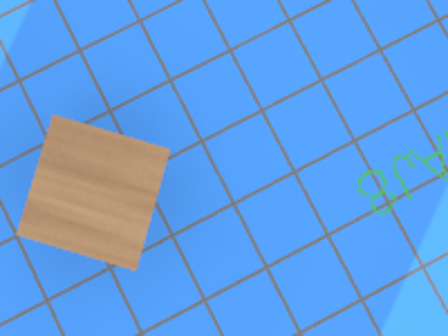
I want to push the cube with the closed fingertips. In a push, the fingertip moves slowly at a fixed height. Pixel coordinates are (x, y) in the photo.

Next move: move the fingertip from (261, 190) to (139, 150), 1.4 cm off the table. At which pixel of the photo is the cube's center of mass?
(95, 189)

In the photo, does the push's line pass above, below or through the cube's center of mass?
Above it

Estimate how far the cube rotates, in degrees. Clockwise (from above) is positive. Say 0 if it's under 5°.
-37
